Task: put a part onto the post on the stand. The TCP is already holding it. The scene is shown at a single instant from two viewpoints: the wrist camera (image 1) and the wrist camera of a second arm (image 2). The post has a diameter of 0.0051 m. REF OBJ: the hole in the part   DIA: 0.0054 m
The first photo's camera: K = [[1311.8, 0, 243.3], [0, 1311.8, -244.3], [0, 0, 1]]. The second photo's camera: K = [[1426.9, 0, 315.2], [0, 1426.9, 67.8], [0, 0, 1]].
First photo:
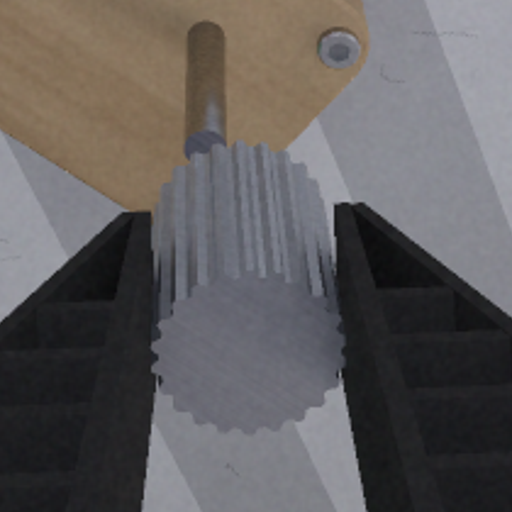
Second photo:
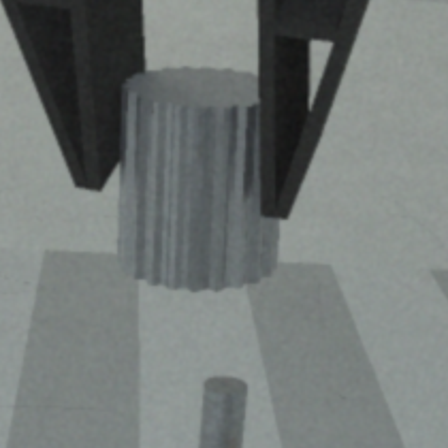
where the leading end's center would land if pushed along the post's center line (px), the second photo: [187, 389]

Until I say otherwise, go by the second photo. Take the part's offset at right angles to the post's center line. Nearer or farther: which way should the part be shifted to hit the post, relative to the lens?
Farther

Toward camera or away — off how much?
2 mm toward the camera.

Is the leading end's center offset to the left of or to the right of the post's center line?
left

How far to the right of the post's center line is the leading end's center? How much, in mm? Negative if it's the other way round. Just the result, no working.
-4
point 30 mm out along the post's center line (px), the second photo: [247, 135]
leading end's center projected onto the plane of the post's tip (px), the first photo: [236, 125]
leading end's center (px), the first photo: [239, 214]
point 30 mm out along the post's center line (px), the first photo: [204, 343]

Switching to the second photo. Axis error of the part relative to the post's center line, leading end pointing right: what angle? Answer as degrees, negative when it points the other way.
2

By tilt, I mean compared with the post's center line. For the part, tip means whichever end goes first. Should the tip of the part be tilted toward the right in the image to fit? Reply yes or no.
no

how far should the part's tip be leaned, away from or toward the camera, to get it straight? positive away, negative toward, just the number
-3°

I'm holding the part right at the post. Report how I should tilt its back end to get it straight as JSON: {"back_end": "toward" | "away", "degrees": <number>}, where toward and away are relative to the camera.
{"back_end": "away", "degrees": 3}
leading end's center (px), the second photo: [197, 261]
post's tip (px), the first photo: [205, 149]
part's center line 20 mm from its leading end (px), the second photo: [205, 89]
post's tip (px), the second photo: [225, 384]

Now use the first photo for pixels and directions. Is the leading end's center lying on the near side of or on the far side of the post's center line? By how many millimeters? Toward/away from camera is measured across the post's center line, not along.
near side, 3 mm

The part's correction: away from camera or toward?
Away from the camera.

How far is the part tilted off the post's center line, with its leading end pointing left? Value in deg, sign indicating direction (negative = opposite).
1

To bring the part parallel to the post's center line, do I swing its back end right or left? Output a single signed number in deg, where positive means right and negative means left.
-1
